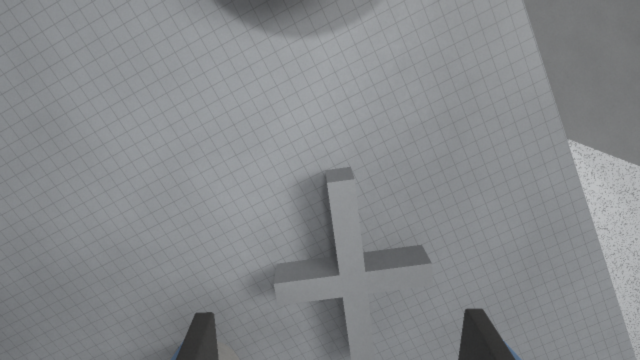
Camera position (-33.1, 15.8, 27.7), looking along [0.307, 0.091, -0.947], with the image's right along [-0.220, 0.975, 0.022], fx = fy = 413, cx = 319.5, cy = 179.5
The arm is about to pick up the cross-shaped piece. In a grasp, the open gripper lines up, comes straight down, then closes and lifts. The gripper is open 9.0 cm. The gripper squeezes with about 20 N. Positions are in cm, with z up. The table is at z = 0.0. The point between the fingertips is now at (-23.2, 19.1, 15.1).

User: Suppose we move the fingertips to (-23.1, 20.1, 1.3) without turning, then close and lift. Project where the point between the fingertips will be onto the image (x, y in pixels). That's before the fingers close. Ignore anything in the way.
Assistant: (340, 204)

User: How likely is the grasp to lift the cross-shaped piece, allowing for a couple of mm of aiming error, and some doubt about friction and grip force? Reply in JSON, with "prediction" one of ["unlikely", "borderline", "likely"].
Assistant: {"prediction": "likely"}

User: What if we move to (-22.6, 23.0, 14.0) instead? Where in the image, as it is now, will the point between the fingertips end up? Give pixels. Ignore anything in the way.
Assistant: (429, 348)

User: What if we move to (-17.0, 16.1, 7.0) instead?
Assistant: (258, 321)
